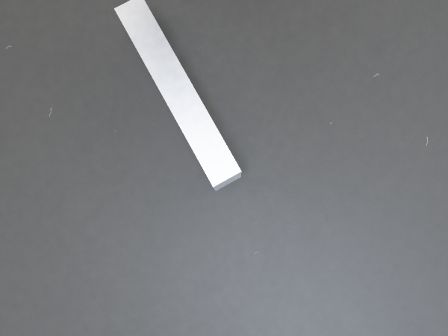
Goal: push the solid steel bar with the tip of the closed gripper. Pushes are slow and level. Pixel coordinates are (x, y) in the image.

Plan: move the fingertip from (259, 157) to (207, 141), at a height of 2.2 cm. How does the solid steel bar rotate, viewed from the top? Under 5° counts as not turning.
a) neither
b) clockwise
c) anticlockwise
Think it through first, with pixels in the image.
In the image, it goes mostly left.
The center of mass is at (179, 95).
The push's line passes below the center of mass.
Pushing left, below the center of mass, turns it clockwise.
Answer: b
